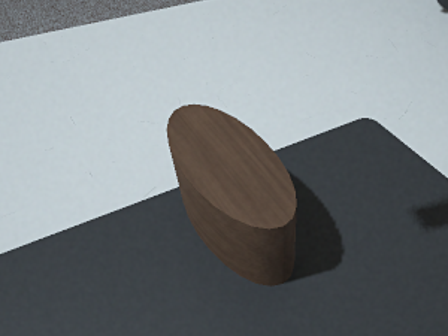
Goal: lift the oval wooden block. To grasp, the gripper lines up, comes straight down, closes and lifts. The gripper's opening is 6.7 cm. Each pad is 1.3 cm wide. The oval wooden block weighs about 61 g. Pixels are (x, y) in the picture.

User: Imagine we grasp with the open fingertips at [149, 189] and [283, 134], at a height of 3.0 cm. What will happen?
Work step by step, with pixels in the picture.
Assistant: Way in: clear.
The fingers overlap it by 0.8 cm from their tips.
Width at the pads: 3.7 cm
Once gripped, the pads press on it head-on.
Weight: about 61 g
Center of mass: [230, 189], 0.8 cm horizontally from the middle of where it's gripped
The pads can hold that.
Answer: It's held firmly, and lifts cleanly.
